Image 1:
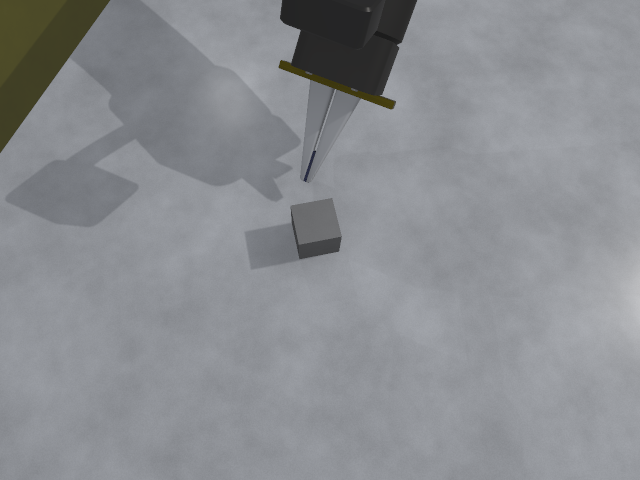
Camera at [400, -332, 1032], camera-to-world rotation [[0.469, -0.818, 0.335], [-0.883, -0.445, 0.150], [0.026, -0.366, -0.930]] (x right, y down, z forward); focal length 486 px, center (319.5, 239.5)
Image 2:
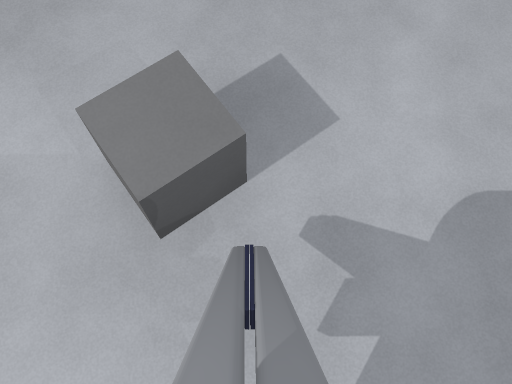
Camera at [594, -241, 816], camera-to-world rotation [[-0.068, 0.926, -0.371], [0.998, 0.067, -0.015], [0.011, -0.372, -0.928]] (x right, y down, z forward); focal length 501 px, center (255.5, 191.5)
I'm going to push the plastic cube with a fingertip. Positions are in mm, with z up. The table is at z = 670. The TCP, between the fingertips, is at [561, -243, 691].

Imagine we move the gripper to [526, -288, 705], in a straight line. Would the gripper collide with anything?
Yes

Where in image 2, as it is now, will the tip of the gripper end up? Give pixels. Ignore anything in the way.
[84, 95]

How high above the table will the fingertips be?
35 mm

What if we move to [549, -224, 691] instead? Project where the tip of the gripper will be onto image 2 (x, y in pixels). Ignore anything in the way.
[325, 214]

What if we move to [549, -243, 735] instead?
[253, 127]

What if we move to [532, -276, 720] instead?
[110, 84]
